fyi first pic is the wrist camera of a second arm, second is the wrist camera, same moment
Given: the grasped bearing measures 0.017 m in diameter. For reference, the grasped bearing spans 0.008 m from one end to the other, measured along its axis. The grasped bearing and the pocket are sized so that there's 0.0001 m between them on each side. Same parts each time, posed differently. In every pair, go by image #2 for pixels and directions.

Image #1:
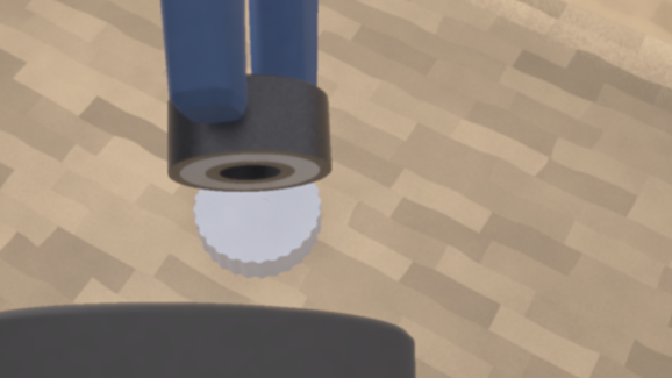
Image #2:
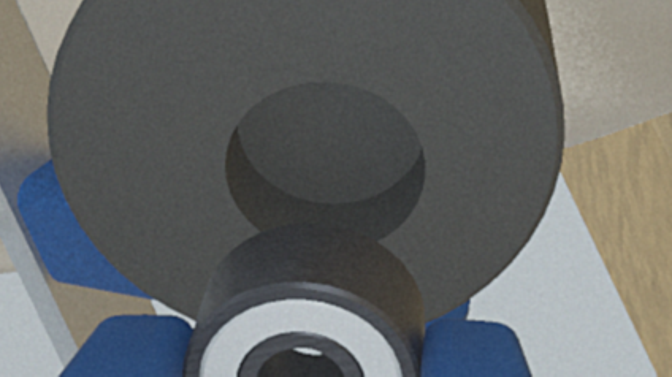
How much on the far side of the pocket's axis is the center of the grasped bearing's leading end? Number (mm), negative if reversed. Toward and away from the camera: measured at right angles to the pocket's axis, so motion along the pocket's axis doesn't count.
+3

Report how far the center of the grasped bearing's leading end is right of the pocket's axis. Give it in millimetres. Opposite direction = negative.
+1

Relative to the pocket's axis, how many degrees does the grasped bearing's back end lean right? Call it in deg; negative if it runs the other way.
-2

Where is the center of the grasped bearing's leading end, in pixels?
[314, 318]

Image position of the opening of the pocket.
[325, 169]

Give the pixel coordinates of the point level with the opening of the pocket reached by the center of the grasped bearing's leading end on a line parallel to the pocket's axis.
[329, 197]

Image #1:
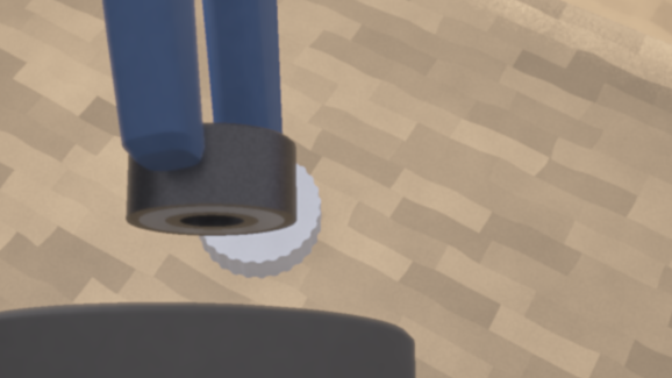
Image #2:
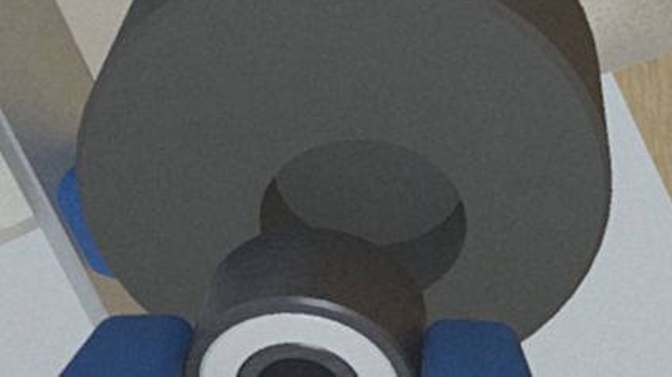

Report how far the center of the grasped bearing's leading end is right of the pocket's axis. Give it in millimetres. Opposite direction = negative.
-3

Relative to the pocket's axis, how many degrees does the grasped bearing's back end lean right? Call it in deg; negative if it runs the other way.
-3

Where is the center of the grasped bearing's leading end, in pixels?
[316, 315]

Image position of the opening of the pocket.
[363, 224]

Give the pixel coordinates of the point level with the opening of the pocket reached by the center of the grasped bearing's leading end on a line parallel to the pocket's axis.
[331, 223]

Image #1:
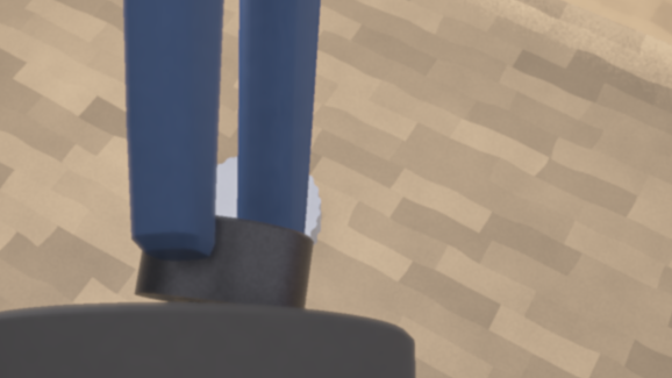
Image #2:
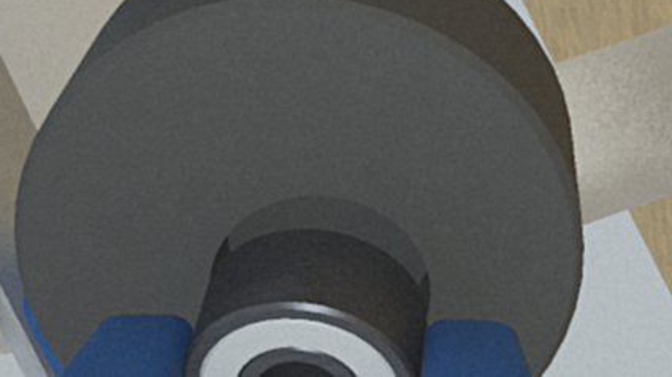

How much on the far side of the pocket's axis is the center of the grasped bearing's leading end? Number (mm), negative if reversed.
0

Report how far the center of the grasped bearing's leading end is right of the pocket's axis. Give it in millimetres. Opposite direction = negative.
0

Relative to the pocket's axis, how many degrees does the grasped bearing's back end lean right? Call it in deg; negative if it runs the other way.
-1

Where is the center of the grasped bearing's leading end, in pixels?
[316, 314]

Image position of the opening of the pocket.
[320, 291]

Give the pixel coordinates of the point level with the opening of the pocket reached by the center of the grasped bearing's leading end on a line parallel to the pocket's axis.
[320, 291]
